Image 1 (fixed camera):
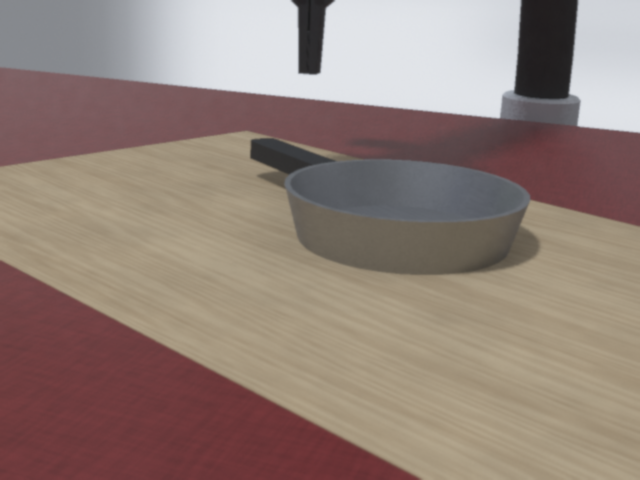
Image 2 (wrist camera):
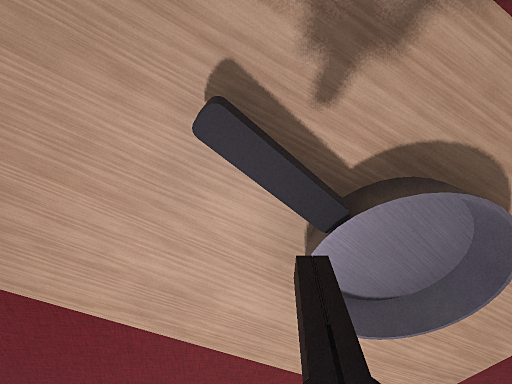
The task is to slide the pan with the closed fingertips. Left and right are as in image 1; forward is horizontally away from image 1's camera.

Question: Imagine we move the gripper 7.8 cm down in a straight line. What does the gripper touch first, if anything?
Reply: The pan
